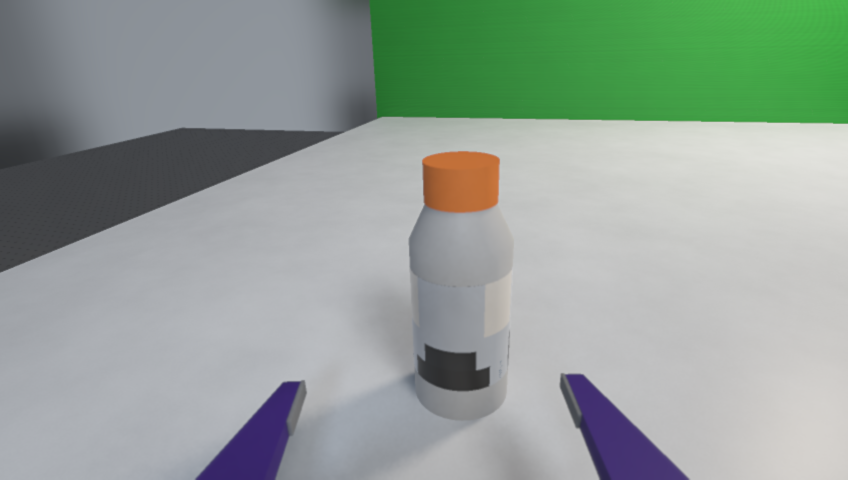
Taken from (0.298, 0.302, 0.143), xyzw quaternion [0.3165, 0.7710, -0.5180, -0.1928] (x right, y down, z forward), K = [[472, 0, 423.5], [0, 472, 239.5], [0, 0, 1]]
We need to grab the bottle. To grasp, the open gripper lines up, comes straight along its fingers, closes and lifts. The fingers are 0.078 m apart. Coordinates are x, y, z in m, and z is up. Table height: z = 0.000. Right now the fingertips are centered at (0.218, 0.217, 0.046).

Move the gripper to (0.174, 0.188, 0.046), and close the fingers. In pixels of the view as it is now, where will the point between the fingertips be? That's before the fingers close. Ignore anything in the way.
(459, 298)

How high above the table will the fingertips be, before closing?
0.046 m

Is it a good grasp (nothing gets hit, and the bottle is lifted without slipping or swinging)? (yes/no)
yes
